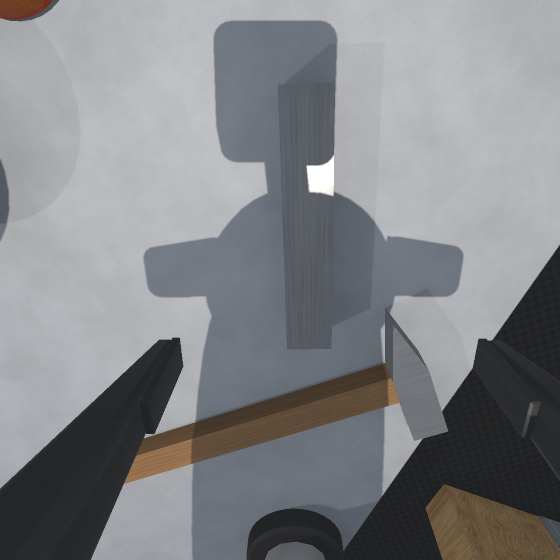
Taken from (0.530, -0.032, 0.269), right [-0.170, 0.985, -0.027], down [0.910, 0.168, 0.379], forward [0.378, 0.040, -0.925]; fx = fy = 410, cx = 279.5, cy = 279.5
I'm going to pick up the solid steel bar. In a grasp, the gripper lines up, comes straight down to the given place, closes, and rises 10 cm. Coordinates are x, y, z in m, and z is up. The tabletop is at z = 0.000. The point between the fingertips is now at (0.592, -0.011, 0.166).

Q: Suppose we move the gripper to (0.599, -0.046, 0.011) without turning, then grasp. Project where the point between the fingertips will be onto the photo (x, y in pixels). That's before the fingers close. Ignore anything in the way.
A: (251, 222)

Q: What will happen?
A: A finger hits the solid steel bar on the way in.
